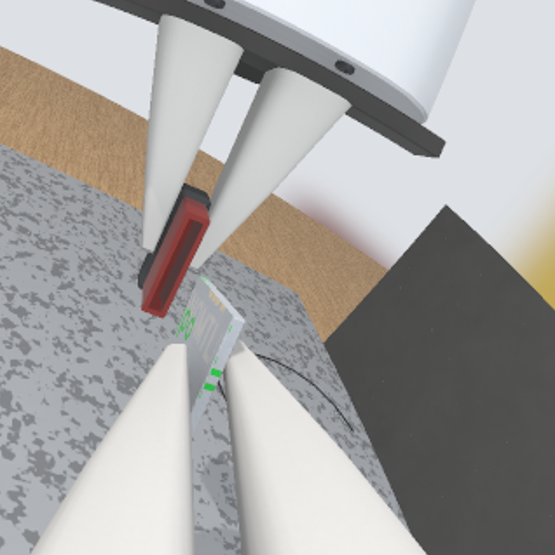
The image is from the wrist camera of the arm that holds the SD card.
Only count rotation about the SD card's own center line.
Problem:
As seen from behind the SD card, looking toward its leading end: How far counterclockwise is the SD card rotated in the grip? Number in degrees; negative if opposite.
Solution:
-27
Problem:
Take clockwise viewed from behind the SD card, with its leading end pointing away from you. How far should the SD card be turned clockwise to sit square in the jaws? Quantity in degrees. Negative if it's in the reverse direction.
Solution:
-27
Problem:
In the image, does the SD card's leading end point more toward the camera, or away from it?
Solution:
away
